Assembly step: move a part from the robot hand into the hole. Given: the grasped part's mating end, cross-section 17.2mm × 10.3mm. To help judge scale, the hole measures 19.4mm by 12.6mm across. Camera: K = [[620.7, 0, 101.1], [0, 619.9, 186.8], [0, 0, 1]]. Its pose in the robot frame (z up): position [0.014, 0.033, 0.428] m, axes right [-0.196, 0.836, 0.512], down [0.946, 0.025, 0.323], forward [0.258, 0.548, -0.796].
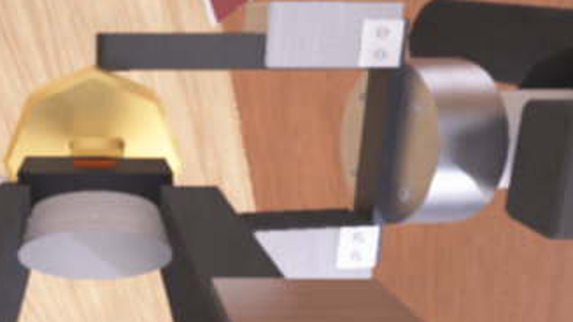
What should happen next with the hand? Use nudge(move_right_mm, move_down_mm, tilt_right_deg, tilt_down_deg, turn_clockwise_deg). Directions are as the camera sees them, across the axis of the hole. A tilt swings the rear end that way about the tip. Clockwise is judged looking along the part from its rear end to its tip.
nudge(0.3, -0.1, 0, 0, 0)
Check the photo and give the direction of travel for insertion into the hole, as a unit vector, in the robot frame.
[0.01, 0.51, -0.86]
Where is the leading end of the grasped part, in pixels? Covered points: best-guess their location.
x=95, y=163
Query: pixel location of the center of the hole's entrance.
x=95, y=156
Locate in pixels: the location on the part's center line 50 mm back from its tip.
x=95, y=207
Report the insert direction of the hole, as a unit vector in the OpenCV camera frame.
[-0.02, -0.26, 0.97]
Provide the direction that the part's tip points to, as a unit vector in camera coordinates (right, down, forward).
[-0.01, -0.26, 0.97]
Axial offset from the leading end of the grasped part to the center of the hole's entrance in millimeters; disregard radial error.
Unclear when looking along the axis: roughly 0 to 20 mm. A side view would help.
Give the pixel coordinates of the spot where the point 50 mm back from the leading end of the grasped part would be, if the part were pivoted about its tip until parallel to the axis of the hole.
x=96, y=207
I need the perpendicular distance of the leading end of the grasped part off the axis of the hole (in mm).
0.3 mm
